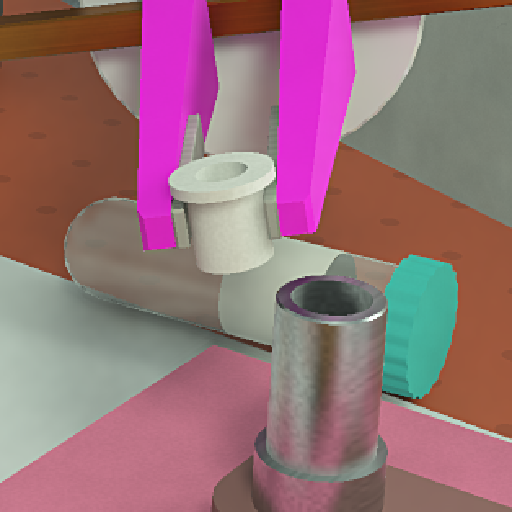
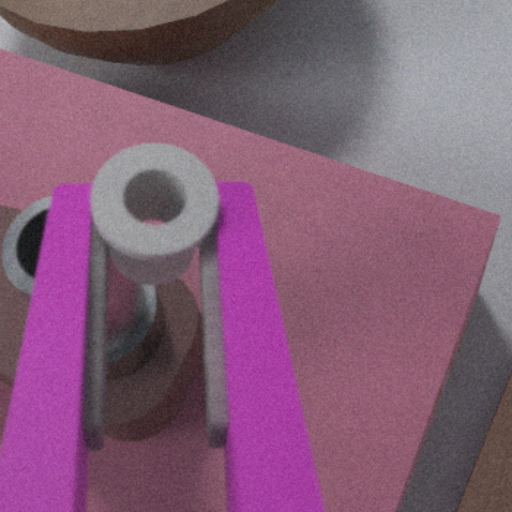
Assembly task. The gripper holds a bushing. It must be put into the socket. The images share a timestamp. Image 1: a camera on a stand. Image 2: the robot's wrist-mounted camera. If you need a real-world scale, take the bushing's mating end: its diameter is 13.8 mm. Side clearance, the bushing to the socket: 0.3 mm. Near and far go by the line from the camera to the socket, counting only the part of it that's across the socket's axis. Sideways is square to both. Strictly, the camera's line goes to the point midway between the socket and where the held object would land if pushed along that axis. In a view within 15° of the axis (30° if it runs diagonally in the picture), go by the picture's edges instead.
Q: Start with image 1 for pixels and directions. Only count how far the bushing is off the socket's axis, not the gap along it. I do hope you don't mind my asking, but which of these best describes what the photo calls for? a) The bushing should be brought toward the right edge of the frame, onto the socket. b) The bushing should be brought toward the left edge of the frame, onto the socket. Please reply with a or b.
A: a
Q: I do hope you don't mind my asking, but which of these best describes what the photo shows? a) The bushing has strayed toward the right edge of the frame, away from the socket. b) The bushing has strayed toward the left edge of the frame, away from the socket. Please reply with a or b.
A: b
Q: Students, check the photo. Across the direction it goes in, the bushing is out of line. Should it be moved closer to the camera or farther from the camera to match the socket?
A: Closer
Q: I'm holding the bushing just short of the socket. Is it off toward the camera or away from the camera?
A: It's off away from the camera.
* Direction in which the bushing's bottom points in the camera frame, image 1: [0.14, 0.97, 0.21]
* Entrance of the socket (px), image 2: (56, 242)
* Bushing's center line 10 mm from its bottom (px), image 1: (226, 204)
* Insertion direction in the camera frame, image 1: [-0.07, 0.97, 0.21]
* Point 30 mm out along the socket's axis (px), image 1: (343, 133)
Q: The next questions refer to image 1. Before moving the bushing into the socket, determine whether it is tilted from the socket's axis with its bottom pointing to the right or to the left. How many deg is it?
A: 12.3° right
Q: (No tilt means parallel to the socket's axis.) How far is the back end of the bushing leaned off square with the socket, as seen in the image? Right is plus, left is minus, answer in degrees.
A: -12.3°
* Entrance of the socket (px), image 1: (332, 297)
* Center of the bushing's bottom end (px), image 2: (152, 245)
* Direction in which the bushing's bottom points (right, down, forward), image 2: [-0.04, 0.55, 0.83]
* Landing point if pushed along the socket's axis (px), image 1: (234, 280)
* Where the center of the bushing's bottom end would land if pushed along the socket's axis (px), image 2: (157, 257)
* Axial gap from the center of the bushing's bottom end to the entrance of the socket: 4 mm
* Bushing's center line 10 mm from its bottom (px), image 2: (153, 216)
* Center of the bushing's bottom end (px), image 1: (235, 257)
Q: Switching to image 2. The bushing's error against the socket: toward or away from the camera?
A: Toward
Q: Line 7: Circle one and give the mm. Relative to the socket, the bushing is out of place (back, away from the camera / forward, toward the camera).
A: Forward, toward the camera, 12 mm
